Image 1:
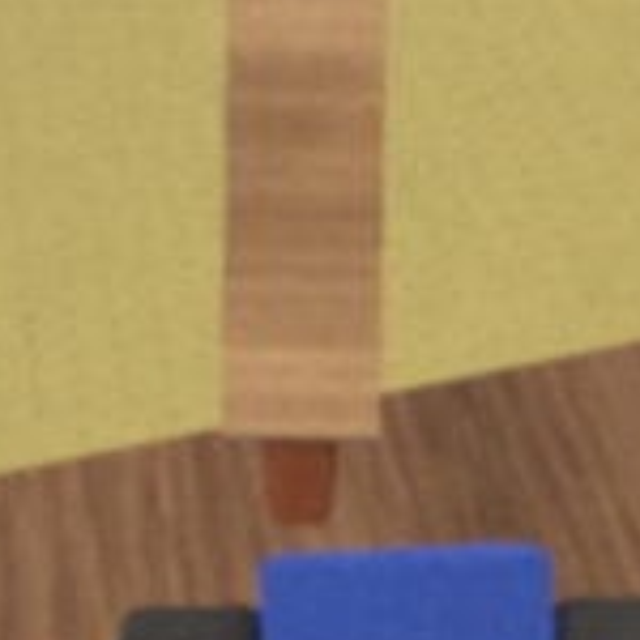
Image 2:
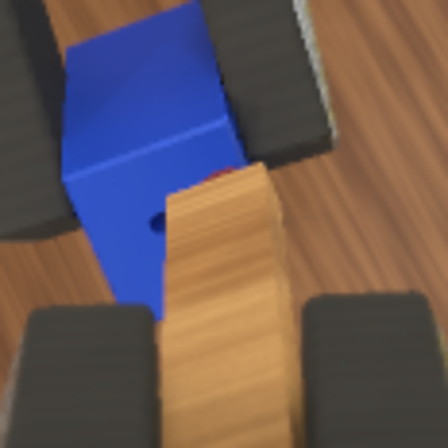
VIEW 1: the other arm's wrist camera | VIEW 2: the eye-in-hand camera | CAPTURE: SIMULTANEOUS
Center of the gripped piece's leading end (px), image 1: (299, 526)
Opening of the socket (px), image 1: (400, 551)
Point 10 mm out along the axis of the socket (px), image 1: (394, 416)
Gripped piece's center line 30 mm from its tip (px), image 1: (305, 103)
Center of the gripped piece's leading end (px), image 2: (222, 175)
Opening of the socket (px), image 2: (172, 219)
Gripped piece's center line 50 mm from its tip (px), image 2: (233, 418)
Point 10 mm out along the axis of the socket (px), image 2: (176, 257)
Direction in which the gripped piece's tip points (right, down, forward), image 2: [-0.02, -0.49, 0.87]
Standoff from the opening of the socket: 2.2 mm
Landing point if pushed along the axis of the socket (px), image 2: (221, 167)
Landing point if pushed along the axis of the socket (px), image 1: (300, 557)
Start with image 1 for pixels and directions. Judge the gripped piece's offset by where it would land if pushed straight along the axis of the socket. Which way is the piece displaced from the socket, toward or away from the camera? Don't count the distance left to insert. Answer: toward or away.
toward
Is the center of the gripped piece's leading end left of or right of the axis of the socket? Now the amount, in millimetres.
Left, 7.3 mm
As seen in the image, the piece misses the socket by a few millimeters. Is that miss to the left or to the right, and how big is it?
To the left, 7.3 mm
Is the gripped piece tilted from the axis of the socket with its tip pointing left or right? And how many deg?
Left, 3.5°
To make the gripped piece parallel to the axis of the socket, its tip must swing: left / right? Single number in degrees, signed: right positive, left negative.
3.5
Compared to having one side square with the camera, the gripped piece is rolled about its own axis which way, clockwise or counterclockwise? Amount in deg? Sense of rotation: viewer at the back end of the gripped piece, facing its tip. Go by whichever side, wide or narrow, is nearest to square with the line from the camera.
Can't tell exactly from this view: probably between 11.0° clockwise and 17.0° counterclockwise. I'd look again from closer, or from another side.
